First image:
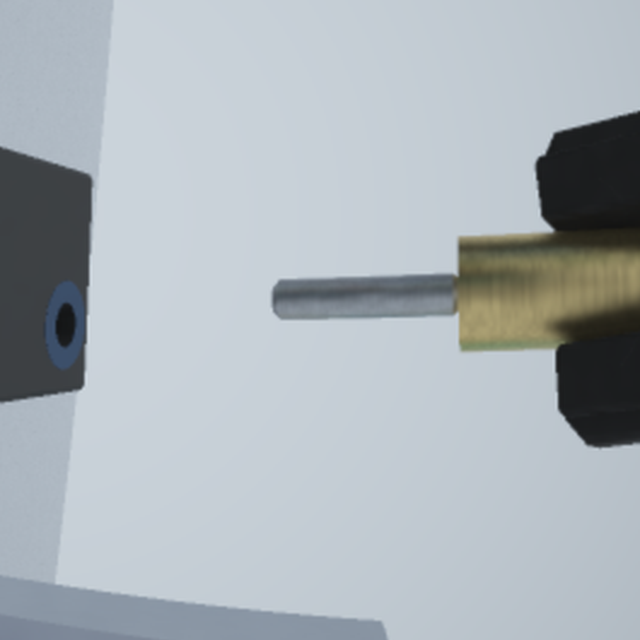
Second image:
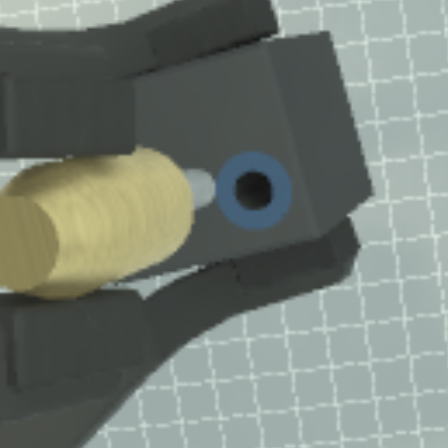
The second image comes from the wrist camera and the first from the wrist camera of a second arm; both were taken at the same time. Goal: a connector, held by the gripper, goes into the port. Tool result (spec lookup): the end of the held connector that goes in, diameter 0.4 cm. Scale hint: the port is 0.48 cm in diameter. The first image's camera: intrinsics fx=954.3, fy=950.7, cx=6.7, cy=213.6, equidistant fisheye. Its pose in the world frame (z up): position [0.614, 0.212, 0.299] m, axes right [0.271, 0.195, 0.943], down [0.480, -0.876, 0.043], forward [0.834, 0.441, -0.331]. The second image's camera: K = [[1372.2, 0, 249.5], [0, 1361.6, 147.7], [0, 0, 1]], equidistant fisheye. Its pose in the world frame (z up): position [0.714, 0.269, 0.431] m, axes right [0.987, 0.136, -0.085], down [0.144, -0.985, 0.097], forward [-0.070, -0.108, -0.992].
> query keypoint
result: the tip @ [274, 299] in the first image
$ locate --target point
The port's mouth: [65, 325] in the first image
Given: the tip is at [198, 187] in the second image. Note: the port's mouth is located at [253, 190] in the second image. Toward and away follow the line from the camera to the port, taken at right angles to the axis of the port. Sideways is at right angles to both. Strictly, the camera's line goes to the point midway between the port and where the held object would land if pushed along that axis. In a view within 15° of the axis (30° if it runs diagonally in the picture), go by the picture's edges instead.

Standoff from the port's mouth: 21.9 mm
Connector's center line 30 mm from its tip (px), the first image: [585, 289]
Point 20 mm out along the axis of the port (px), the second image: [202, 218]
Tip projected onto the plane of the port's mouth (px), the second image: [255, 161]

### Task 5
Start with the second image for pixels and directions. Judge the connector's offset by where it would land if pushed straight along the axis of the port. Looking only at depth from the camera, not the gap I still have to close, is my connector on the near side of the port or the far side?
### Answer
It's on the near side.

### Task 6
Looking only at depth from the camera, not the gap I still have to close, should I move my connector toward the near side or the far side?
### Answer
Toward the far side.

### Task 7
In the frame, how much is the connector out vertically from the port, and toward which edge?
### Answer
3.0 mm, toward the top edge

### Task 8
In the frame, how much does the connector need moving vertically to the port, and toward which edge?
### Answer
3.0 mm, toward the bottom edge
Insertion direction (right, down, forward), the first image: [-0.87, 0.00, 0.50]
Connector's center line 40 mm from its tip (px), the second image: [33, 237]
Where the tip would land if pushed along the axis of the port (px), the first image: [71, 293]

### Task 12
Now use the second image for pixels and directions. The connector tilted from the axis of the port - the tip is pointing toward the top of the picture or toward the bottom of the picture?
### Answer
Down

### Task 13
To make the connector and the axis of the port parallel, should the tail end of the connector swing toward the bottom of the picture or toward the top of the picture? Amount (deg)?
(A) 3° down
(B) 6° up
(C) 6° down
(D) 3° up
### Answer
A

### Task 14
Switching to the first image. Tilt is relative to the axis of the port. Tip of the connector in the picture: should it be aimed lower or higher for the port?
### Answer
higher
